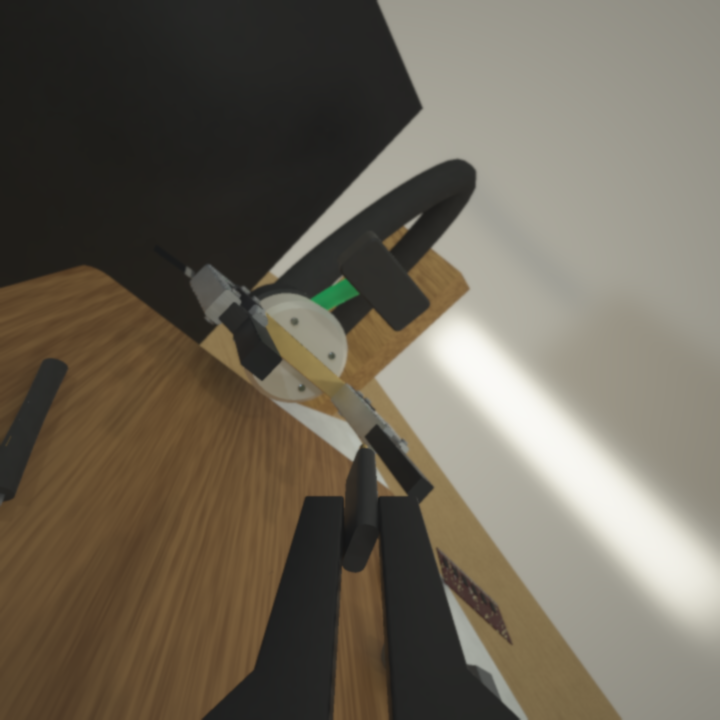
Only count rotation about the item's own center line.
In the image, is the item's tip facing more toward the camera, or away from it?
away

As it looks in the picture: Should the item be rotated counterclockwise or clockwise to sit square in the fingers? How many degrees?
counterclockwise, 19°

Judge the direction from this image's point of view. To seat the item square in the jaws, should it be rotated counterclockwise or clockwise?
counterclockwise
